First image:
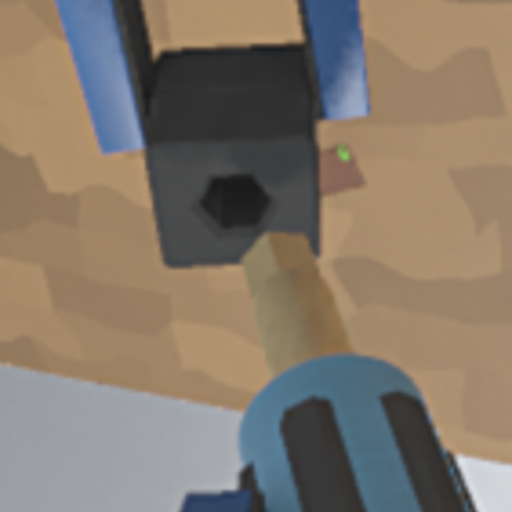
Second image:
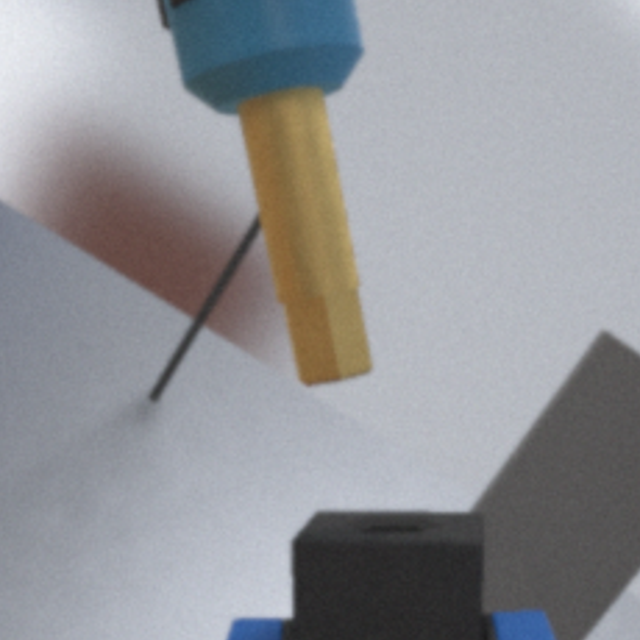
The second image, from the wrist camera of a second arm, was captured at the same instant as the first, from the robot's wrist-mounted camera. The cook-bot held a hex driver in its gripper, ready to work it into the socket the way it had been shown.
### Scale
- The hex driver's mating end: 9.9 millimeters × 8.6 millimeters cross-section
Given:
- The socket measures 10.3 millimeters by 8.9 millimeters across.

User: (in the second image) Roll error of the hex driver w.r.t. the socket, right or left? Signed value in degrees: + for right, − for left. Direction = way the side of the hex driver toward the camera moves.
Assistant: -15

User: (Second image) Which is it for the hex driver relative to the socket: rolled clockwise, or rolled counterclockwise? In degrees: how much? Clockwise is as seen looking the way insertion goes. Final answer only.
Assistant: 15° clockwise

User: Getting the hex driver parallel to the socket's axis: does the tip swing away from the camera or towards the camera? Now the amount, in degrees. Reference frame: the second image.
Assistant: 3° towards

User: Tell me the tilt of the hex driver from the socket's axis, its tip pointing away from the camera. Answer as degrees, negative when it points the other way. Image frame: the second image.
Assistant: 3

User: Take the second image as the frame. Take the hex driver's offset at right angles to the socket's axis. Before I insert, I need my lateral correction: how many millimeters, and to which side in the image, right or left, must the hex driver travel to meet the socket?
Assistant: 6.9 mm, right

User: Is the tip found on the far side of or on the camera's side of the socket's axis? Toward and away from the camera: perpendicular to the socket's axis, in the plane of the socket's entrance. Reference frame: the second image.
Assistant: Camera's side

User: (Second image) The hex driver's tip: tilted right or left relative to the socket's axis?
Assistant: Right
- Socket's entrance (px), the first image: (235, 205)
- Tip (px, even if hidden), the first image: (278, 260)
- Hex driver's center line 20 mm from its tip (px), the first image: (307, 351)
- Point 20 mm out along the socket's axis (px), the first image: (230, 296)
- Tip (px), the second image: (336, 378)
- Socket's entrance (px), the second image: (392, 524)
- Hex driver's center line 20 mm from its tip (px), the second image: (301, 208)
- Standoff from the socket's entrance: 18.5 mm
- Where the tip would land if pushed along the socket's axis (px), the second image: (337, 530)
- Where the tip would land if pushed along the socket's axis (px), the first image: (279, 177)

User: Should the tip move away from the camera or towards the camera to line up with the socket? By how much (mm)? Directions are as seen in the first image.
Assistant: 5.0 mm away

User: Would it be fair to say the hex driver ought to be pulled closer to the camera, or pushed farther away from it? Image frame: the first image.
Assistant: pushed

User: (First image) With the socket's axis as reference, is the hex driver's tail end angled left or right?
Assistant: Right

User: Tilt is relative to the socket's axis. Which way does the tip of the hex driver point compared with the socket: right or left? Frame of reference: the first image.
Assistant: Left
